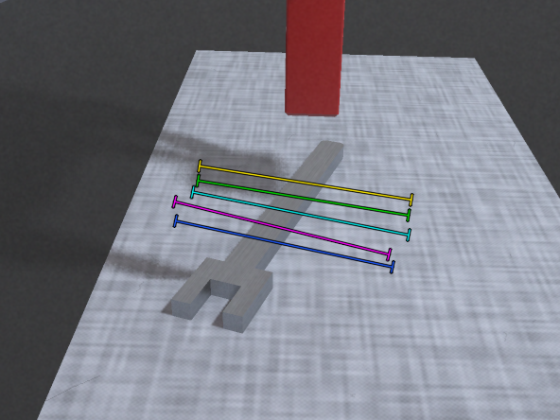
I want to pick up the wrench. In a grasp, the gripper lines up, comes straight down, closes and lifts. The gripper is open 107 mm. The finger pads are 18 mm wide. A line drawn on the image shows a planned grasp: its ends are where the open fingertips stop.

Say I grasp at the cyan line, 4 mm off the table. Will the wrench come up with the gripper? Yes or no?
Yes
